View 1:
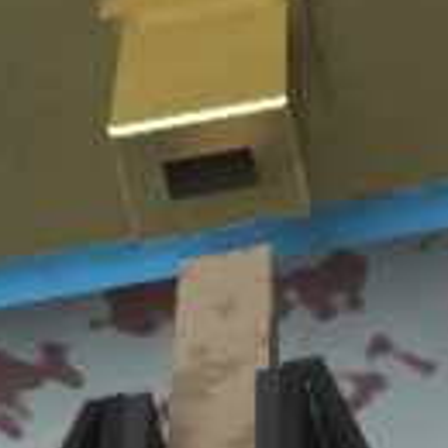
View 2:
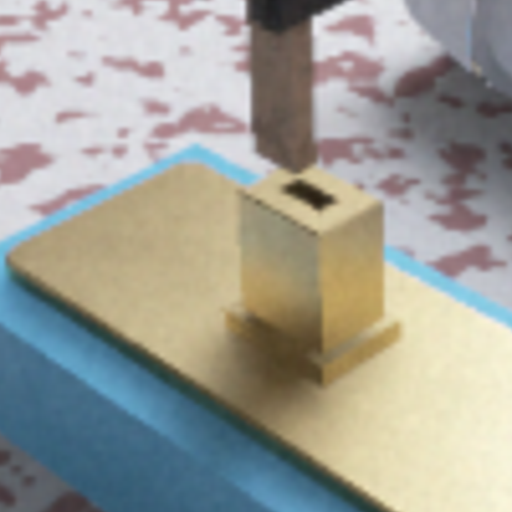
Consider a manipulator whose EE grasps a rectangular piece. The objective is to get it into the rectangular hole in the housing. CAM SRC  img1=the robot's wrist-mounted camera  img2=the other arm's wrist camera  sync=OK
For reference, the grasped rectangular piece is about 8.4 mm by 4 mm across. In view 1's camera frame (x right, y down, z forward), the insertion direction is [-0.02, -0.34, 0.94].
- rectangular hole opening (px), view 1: (211, 174)
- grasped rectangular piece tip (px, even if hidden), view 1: (229, 268)
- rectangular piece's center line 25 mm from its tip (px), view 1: (224, 438)
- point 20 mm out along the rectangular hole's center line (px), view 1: (204, 293)
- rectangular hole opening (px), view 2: (309, 194)
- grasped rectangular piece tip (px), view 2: (284, 162)
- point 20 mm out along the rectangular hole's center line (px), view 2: (305, 71)
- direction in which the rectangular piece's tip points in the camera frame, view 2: [0.03, 0.82, 0.57]
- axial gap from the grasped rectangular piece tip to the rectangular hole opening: 0.82 cm
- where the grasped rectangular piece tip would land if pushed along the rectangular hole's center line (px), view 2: (286, 211)
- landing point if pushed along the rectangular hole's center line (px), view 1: (231, 220)

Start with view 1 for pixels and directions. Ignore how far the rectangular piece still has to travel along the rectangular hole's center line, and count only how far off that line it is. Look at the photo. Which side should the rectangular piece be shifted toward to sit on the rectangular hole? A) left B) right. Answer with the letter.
A

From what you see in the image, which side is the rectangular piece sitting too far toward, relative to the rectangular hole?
The right

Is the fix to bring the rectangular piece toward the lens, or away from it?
Toward the lens, 5.0 mm.

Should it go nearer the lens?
Yes

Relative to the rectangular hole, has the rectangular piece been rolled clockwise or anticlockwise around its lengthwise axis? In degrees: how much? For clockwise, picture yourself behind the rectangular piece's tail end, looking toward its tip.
anticlockwise, 1.1 degrees

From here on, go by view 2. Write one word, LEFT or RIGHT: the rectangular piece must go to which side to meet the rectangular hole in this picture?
RIGHT
